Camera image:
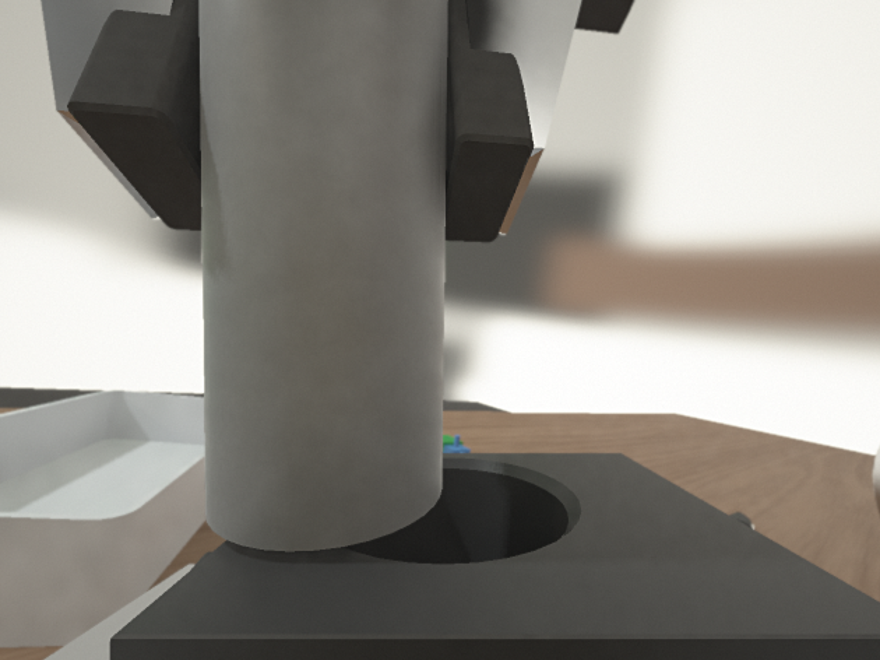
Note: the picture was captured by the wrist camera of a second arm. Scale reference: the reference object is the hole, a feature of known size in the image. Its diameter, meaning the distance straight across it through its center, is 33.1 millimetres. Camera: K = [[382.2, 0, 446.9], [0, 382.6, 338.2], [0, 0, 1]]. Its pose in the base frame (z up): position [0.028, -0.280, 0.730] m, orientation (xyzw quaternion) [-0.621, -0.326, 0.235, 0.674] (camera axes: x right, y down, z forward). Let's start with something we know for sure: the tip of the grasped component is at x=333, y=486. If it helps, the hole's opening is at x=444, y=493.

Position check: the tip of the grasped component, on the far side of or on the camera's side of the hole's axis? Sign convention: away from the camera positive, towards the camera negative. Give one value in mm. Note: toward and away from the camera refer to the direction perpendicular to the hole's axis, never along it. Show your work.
Tip at x=333, y=486, hole at x=444, y=493
Gap along the axis ≈ 2.2 mm
Pushed straight in, it lands at x=333, y=504
Its miss has a component of 5.4 px towards the camera
Scale that way ≈ 2.8 px/mm
Offset = 5.4 / 2.8 = 1.9 mm
=> -1.9

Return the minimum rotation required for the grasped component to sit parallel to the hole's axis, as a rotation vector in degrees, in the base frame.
[-2, -4, -1]

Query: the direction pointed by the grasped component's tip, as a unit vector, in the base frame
[0.05, 0.14, -0.99]

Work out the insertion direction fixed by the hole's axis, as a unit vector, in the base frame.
[0.12, 0.09, -0.99]

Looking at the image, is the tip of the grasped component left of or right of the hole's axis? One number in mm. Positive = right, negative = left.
-14.8

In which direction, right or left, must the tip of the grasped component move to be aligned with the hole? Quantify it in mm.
Right, 14.8 mm

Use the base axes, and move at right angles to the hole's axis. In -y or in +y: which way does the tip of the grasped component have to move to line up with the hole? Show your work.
Move right ≈ 14.8 mm, along [0.57, 0.81, 0.14]
Move away from the camera ≈ 1.9 mm, along [-0.82, 0.58, -0.04]
y: 14.8 × 0.81 + 1.9 × 0.58 = 13.1 mm
=> +y

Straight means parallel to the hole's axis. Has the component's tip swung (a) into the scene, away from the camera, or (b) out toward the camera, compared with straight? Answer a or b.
a

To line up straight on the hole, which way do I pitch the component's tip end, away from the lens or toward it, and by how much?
Toward the lens, 4°

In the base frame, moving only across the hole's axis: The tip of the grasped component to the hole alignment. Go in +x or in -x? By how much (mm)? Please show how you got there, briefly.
Move right ≈ 14.8 mm, along [0.57, 0.81, 0.14]
Move away from the camera ≈ 1.9 mm, along [-0.82, 0.58, -0.04]
x: 14.8 × 0.57 + 1.9 × -0.82 = 6.9 mm
=> +x, 6.9 mm
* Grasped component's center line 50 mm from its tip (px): x=333, y=90
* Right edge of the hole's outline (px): x=556, y=487
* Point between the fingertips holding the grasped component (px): x=331, y=191
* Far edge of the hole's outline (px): x=432, y=460
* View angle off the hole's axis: 70°
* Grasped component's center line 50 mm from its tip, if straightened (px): x=337, y=109
